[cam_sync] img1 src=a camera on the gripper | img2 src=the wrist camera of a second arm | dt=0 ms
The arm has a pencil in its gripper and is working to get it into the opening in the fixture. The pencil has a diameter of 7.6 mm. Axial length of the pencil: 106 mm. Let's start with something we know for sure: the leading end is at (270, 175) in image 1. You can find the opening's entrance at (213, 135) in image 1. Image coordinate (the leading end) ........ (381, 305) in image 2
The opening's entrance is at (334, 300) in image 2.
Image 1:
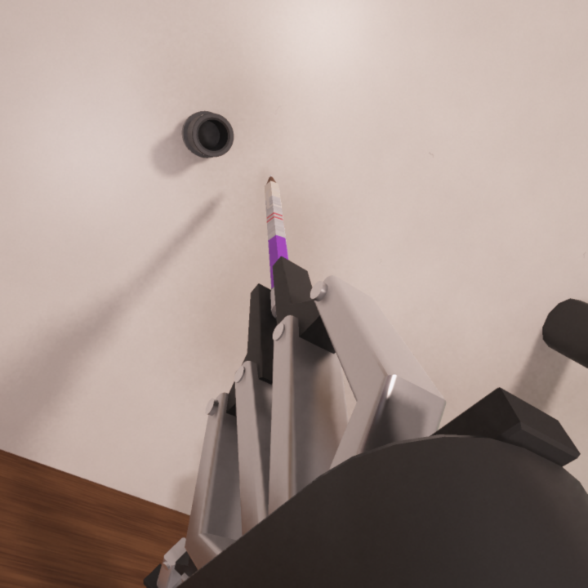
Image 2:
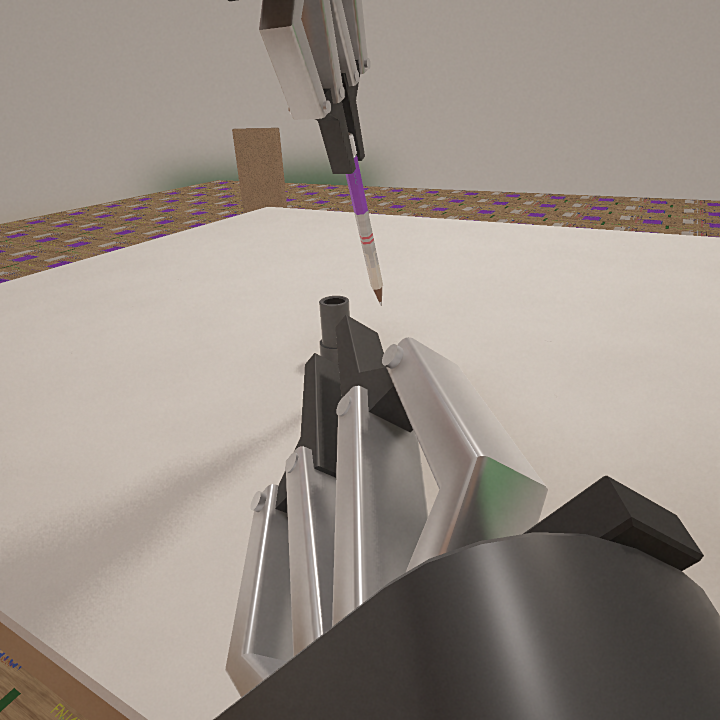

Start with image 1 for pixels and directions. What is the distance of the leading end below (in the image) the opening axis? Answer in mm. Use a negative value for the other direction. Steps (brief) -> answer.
Leading end at (270, 175), opening at (213, 135)
Gap along the axis ≈ 0.3 mm
Pushed straight in, it lands at (270, 175)
Its miss has a component of 40.9 px down in the image
Scale that way ≈ 2.18 px/mm
Offset = 40.9 / 2.18 = 18.8 mm
=> 18.8

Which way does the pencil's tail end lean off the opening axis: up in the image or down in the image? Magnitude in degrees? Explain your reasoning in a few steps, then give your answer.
Leading end at (270, 175)
50 mm back along its center line: (275, 223)
If it were straight, that would be at (302, 187)
The difference has a component of 36.6 px down in the image
At about 2.53 px/mm, that's 36.6 / 2.53 = 14.5 mm
Its tail end leans asin(14.5 / 50) = 17° that way, so its leading end points up in the image
=> Down, 17°

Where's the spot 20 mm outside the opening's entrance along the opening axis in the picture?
(219, 135)

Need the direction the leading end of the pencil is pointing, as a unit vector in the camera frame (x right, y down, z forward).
[-0.08, -0.60, 0.80]

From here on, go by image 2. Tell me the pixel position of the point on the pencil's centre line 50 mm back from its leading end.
(366, 236)

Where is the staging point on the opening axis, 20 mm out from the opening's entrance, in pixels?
(332, 270)

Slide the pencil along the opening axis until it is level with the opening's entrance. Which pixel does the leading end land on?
(381, 306)

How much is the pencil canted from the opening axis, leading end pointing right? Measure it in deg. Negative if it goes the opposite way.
9

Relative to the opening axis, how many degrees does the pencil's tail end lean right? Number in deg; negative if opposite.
-9
